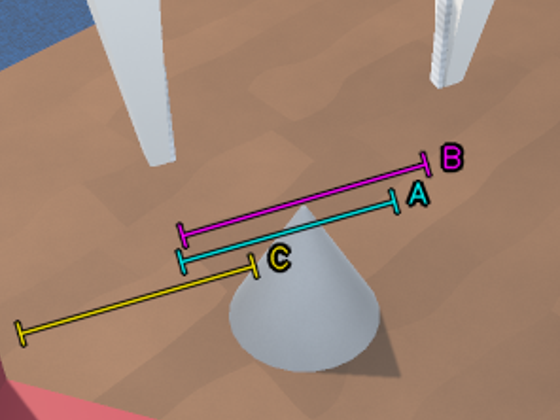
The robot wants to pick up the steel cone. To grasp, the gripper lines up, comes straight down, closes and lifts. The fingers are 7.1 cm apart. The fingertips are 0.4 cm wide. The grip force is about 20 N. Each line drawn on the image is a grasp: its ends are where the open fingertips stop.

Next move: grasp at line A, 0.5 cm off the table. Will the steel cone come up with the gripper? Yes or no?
No
